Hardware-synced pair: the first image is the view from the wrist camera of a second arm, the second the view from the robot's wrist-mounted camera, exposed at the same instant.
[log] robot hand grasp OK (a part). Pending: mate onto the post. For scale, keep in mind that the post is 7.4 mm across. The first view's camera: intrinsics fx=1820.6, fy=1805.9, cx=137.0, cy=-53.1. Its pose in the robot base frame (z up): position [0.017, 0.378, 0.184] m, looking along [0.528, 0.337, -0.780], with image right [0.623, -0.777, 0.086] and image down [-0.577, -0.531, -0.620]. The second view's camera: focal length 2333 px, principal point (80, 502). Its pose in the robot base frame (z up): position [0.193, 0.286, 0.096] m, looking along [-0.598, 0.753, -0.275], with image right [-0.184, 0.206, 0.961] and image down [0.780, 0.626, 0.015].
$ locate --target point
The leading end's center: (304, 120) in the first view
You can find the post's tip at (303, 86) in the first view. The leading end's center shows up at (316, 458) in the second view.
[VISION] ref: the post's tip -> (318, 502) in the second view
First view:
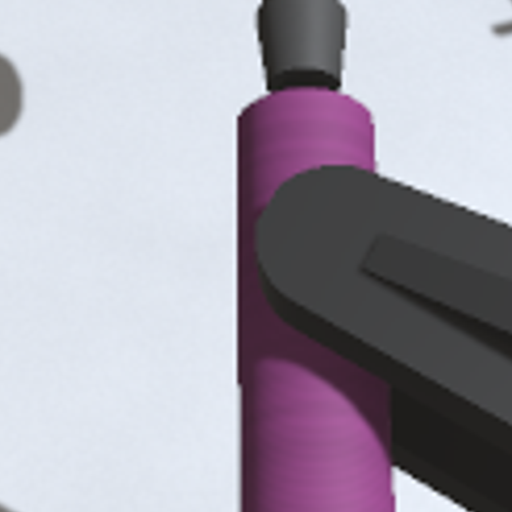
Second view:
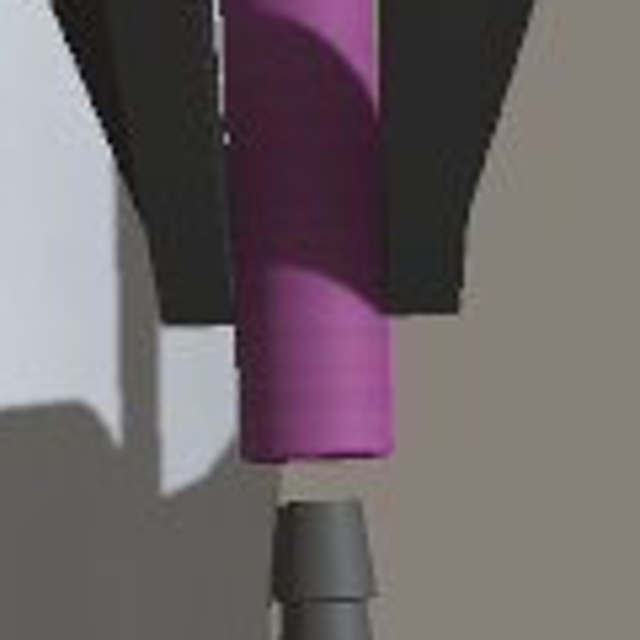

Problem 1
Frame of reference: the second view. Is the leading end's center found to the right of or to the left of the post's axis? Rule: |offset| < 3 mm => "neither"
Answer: neither

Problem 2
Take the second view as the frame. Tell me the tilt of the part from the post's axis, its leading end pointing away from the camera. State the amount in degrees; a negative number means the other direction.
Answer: 0.0
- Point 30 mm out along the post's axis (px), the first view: (315, 461)
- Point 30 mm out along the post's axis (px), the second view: (298, 67)
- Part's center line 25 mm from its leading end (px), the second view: (300, 96)
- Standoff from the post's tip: 3 mm
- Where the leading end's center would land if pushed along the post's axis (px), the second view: (318, 502)
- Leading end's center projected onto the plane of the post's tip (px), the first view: (303, 86)
